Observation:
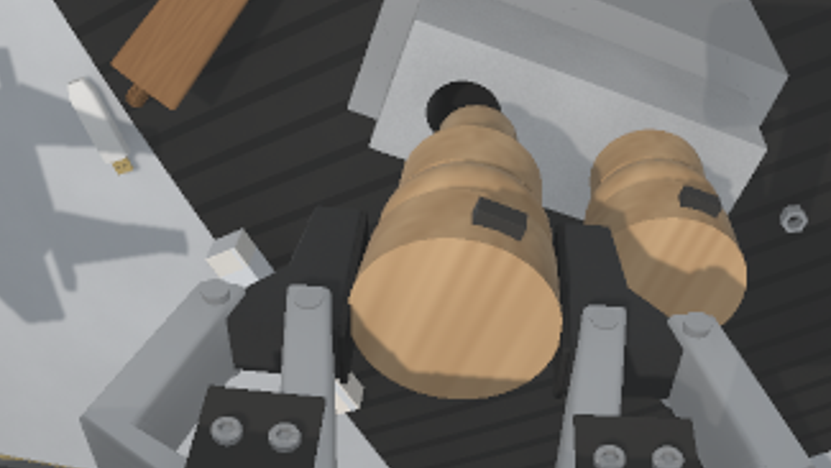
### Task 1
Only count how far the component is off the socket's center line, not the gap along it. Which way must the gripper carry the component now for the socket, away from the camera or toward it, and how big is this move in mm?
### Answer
Away from the camera, 5 mm.
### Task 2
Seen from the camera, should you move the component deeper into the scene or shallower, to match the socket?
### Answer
Deeper
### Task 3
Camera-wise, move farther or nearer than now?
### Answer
Farther
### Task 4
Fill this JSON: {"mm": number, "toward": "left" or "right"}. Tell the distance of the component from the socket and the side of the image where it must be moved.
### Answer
{"mm": 4, "toward": "left"}
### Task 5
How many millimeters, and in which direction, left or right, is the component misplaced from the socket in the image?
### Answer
4 mm, right
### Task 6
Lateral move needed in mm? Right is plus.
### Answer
-4 mm
